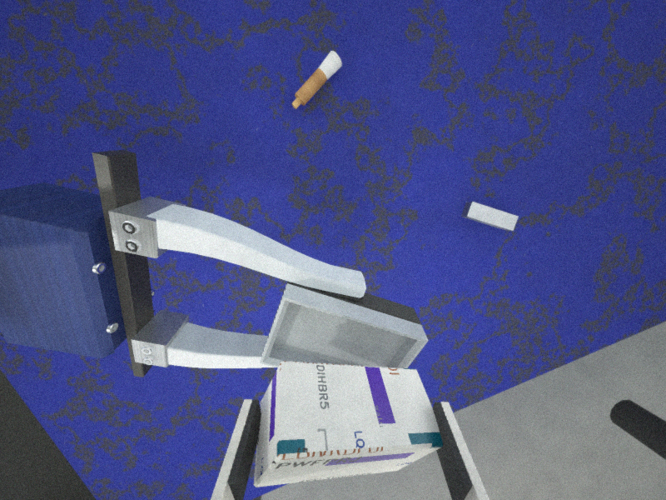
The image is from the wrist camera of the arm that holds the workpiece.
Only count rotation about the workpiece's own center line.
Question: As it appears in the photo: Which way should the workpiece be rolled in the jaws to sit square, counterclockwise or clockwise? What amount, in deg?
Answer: Counterclockwise, 22°
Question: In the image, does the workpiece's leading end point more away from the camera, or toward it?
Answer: Away
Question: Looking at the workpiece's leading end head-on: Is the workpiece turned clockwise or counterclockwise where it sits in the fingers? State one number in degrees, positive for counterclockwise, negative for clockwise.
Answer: +22
